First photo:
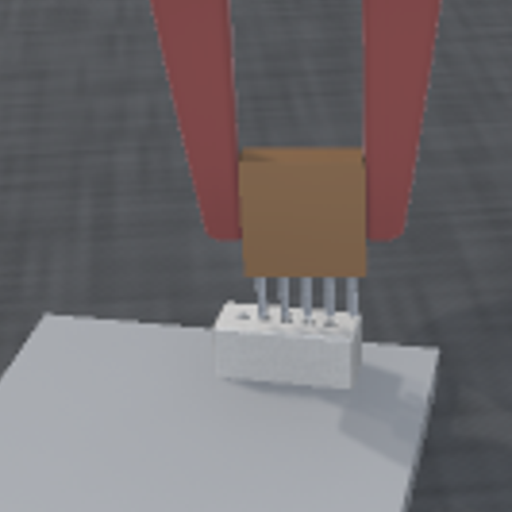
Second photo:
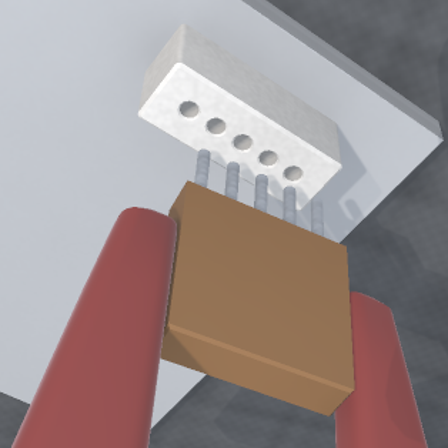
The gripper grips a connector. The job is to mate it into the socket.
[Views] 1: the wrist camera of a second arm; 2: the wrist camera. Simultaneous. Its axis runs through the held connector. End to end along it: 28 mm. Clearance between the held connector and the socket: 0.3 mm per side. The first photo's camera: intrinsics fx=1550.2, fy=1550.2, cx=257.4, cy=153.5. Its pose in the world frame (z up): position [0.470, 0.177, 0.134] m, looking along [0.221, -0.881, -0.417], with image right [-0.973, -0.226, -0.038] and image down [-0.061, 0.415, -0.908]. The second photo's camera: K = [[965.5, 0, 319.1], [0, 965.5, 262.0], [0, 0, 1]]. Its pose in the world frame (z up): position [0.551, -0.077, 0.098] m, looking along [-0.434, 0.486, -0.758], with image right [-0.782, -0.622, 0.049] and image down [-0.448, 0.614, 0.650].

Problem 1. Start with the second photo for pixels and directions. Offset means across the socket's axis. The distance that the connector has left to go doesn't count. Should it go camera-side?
Yes.
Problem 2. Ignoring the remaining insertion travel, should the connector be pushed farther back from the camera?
No.
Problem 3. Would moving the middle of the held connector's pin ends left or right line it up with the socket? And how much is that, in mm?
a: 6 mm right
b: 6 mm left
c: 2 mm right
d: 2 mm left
d
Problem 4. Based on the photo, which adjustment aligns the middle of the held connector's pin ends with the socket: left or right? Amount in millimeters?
Left, 2 mm
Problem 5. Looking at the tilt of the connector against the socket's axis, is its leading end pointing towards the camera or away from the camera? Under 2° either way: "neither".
Towards
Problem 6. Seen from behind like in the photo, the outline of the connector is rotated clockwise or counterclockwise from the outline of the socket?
counterclockwise
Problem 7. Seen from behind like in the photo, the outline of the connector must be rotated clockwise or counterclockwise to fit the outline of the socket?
clockwise
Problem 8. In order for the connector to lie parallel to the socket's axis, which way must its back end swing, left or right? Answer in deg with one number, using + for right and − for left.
1.7
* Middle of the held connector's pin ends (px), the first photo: [307, 315]
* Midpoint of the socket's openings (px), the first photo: [287, 319]
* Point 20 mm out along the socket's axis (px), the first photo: [283, 206]
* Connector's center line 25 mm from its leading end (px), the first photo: [302, 173]
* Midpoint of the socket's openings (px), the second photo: [242, 143]
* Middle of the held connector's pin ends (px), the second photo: [261, 178]
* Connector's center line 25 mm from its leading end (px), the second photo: [254, 348]
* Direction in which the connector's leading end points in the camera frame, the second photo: [-0.02, -0.68, 0.73]
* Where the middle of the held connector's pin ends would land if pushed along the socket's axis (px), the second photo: [261, 168]
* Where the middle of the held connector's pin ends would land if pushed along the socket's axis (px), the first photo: [308, 326]
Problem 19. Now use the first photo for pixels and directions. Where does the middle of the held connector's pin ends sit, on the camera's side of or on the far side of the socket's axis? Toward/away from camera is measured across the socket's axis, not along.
Camera's side
